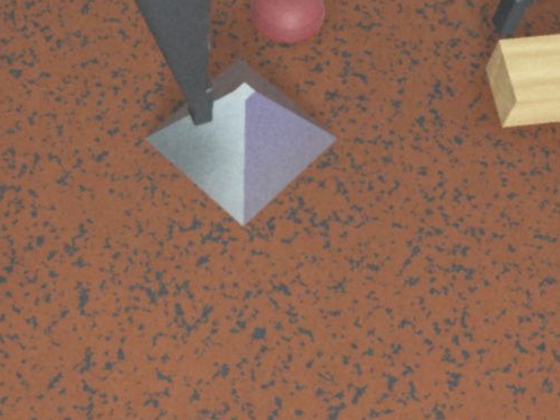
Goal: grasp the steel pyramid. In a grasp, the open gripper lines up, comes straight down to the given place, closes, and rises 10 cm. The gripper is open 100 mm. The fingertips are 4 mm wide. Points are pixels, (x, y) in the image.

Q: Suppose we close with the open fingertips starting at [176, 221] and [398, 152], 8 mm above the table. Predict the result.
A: It slips out as the fingers close.
